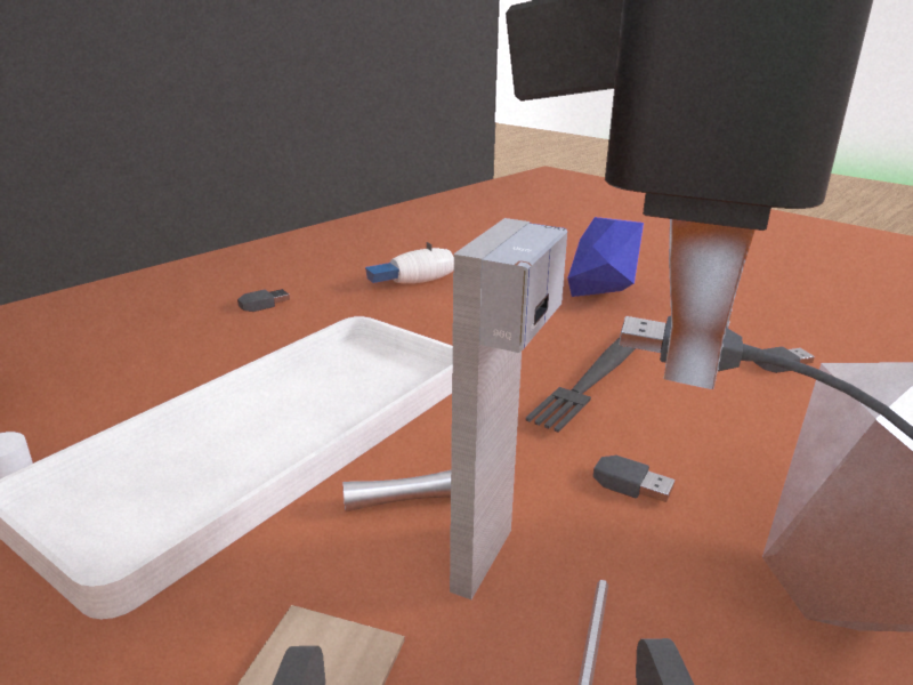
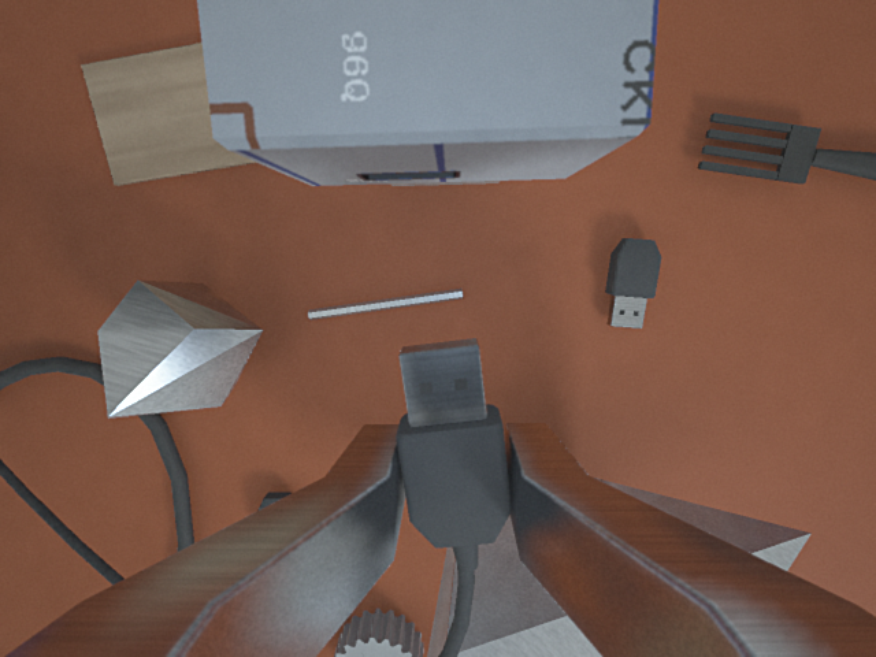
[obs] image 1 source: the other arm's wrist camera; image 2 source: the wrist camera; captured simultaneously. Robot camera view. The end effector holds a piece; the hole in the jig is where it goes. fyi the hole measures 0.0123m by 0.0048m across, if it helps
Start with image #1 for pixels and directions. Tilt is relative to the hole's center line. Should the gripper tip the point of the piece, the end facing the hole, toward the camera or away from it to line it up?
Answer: Away from it
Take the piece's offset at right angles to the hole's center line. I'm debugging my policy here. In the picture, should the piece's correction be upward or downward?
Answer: Upward
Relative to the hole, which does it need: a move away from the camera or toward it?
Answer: toward
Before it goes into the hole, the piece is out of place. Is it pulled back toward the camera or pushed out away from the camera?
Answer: Pushed out
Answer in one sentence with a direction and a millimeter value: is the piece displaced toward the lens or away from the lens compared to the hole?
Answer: It is displaced 4.4 mm away from the lens.
